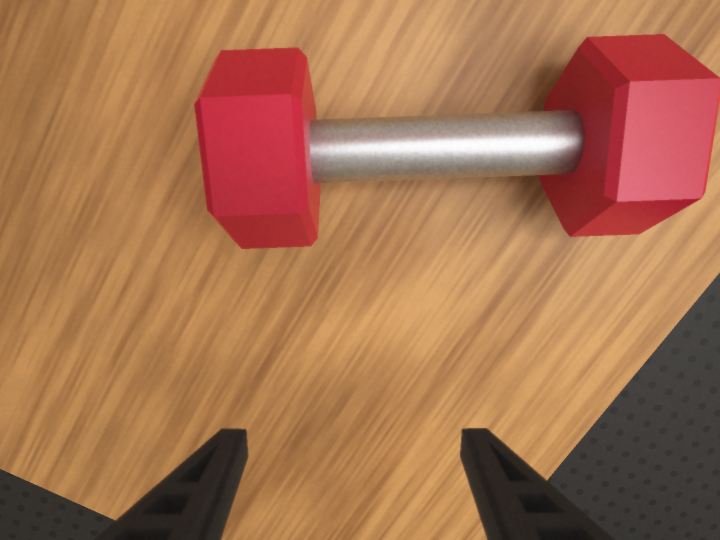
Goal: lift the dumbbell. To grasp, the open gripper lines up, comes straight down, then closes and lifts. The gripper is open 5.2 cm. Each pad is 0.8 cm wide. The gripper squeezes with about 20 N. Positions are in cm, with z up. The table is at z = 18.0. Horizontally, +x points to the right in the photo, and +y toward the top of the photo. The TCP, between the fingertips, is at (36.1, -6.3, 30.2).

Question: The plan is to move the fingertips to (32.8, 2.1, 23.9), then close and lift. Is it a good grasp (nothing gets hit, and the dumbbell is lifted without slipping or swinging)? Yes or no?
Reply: No

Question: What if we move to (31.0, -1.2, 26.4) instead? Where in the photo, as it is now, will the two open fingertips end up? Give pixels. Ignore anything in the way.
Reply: (91, 210) and (270, 210)

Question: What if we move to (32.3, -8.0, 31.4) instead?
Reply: (76, 537) and (303, 536)

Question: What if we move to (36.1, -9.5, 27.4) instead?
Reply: (273, 475) and (436, 474)

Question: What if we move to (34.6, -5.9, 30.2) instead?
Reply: (186, 426) and (402, 425)
